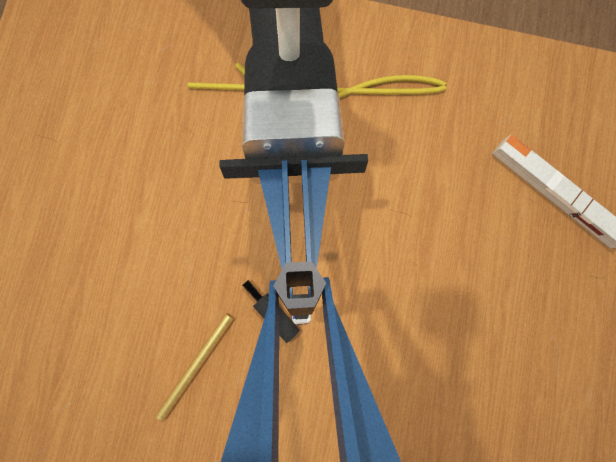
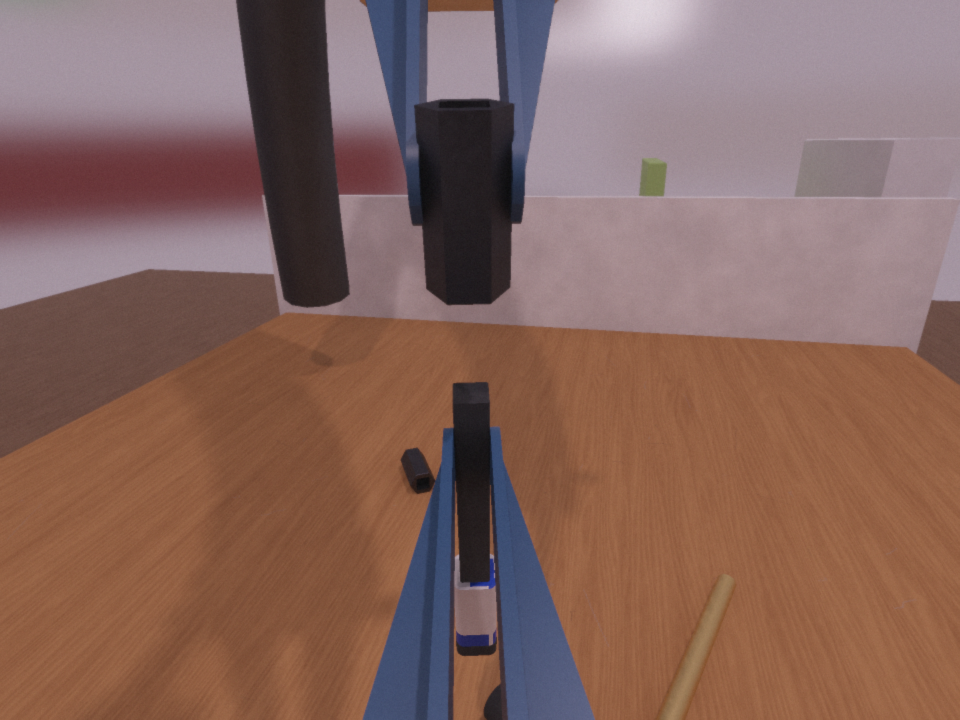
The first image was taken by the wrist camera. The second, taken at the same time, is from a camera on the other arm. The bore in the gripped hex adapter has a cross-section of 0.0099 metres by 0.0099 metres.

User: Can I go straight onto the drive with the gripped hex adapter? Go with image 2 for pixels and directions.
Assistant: Yes. It's lined up and straight, so push it straight on.

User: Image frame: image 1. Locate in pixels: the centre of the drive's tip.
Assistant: [300, 303]

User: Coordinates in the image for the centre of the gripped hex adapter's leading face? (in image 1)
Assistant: [300, 296]

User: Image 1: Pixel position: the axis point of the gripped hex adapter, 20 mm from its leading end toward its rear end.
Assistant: [300, 291]

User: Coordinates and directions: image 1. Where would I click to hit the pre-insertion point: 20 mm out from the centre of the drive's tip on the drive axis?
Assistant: [300, 299]

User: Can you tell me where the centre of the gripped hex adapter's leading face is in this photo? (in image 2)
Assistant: [468, 289]

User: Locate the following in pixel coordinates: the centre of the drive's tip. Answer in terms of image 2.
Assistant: [470, 392]

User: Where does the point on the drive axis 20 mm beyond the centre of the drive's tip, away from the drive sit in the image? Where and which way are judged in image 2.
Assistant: [469, 324]

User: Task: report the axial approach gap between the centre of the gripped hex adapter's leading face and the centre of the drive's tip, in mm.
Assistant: 29

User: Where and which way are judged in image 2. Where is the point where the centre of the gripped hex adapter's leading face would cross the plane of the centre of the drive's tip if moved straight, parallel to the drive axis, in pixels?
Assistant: [470, 392]

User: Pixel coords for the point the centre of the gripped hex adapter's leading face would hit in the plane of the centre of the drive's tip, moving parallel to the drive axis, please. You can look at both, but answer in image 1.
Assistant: [300, 303]
